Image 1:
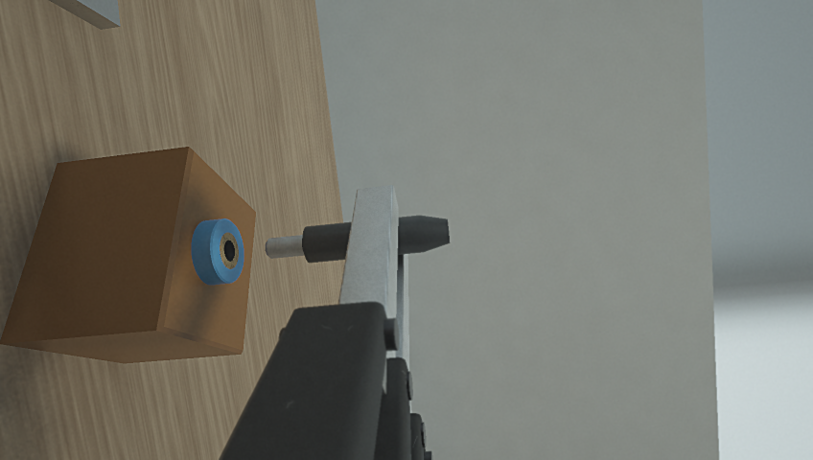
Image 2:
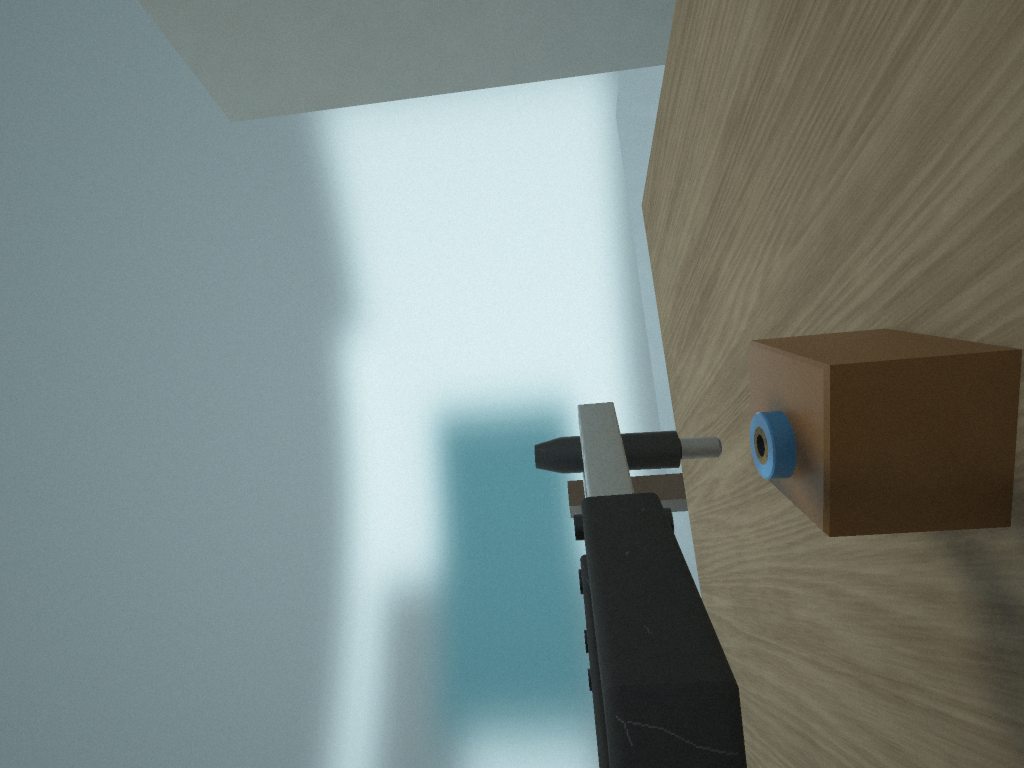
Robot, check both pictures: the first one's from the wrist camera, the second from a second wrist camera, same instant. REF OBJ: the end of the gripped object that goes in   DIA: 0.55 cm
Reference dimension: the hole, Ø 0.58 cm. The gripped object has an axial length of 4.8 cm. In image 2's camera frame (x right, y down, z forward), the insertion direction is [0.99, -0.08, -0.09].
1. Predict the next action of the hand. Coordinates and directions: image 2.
It's lined up and straight, so guide it straight in.
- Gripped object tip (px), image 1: [267, 248]
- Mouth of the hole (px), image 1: [229, 250]
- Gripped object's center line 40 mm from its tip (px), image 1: [417, 234]
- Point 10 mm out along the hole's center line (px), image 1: [265, 247]
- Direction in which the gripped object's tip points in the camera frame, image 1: [-0.99, 0.10, 0.07]
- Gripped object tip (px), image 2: [719, 446]
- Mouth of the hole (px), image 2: [760, 445]
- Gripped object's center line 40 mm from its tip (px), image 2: [565, 454]
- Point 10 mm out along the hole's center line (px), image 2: [721, 448]
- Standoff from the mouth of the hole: 10.4 mm
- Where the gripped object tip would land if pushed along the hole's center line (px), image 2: [761, 443]
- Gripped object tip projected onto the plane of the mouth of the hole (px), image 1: [230, 252]
